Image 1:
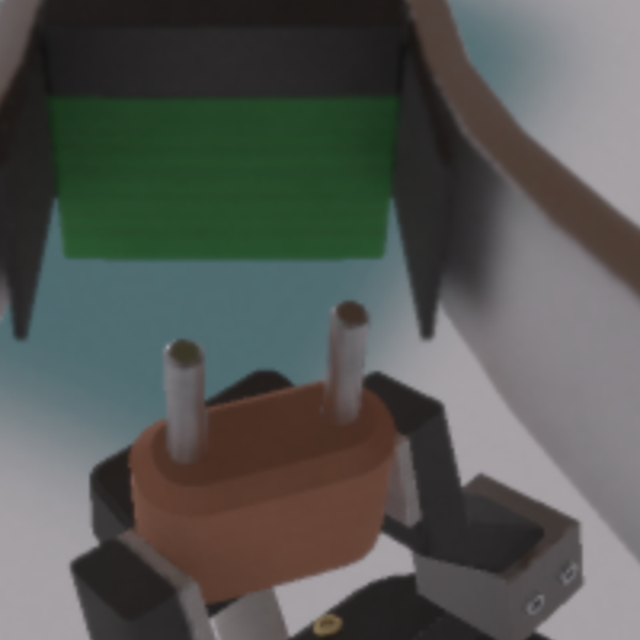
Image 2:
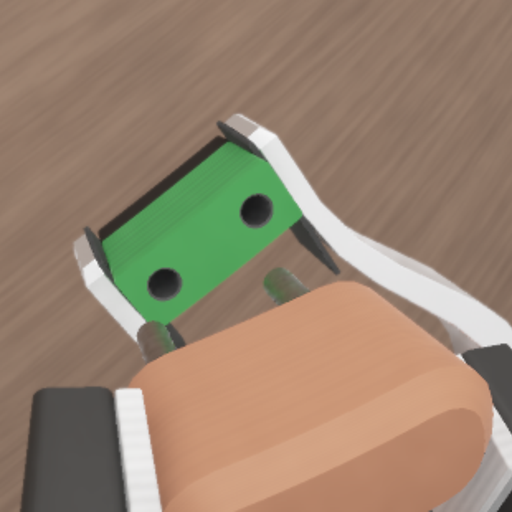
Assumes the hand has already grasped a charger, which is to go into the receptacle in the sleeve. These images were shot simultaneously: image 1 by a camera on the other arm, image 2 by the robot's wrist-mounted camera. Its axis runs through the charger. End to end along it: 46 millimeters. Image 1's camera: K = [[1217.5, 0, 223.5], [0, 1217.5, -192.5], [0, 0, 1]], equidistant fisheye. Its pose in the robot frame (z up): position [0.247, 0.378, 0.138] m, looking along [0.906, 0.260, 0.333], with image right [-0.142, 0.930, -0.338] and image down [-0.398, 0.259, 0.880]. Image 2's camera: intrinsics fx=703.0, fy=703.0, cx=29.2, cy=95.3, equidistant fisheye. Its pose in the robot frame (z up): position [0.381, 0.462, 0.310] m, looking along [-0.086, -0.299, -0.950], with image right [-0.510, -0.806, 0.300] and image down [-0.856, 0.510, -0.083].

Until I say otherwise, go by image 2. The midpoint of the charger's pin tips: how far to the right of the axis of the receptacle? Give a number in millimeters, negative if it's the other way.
-3.6

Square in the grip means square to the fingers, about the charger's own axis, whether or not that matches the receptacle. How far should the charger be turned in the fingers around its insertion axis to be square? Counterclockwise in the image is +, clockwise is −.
-21.6°

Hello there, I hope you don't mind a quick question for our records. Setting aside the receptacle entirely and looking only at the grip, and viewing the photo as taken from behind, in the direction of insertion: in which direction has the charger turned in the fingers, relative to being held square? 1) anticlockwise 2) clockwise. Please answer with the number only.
1

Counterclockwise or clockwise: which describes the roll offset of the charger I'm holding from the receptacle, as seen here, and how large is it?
Clockwise, 17.2°.

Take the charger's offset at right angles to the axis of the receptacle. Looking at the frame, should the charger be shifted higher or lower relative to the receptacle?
Higher

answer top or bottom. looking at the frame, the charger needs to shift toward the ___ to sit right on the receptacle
top

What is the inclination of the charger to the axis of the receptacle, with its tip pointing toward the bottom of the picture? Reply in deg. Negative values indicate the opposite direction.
0.0

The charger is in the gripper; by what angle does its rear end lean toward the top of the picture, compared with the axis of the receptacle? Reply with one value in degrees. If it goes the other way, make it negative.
0.0

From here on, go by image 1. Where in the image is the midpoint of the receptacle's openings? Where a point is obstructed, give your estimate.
[223, 218]

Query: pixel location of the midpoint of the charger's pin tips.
[268, 331]

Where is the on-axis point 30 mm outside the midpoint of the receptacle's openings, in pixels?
[223, 403]

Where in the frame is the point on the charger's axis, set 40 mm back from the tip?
[261, 526]

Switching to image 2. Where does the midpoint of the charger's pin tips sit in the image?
[214, 307]

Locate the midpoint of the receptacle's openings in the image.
[211, 248]

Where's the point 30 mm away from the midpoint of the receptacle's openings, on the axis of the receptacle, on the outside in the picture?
[271, 321]

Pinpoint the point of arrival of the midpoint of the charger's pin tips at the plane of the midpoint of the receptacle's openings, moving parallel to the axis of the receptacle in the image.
[188, 267]

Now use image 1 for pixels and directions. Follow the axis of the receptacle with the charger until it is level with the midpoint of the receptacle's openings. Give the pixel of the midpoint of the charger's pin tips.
[272, 220]
